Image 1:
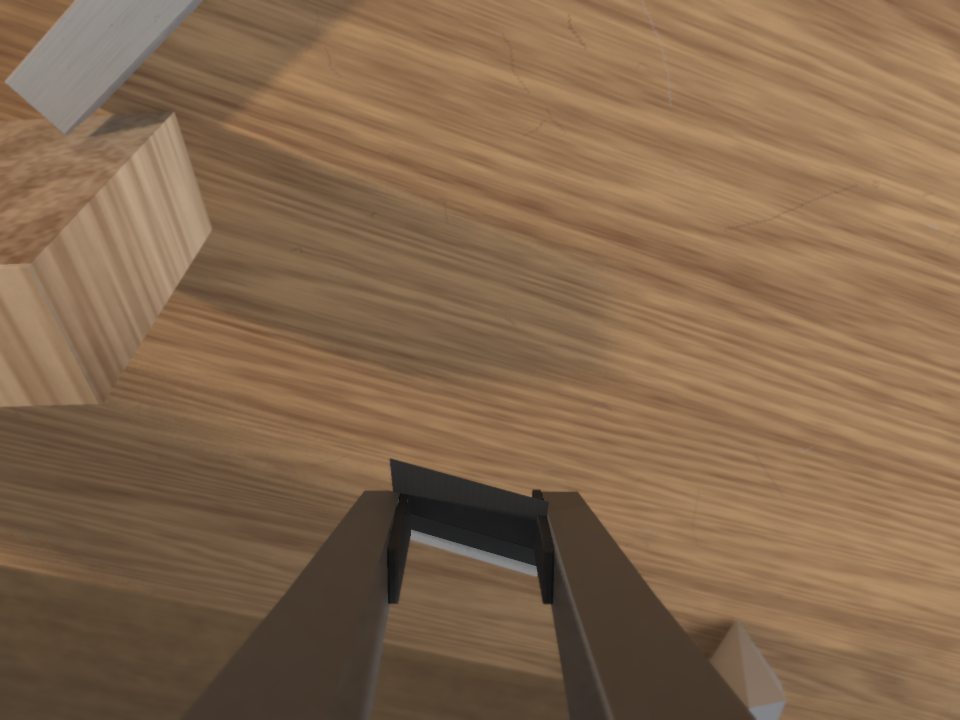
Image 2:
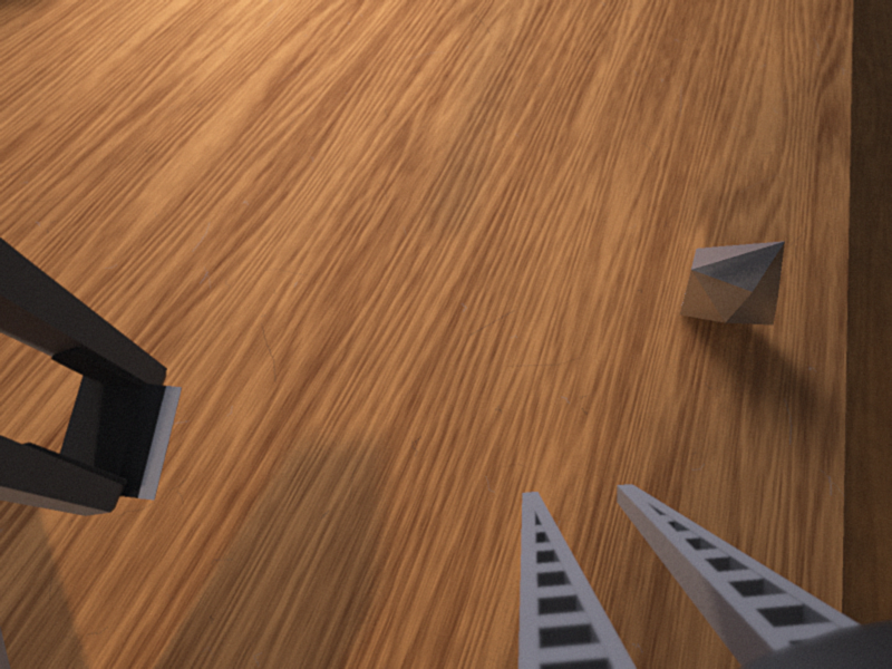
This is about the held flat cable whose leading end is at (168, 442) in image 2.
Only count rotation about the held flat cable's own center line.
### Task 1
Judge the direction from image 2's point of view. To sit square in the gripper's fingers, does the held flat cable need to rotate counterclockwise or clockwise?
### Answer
clockwise
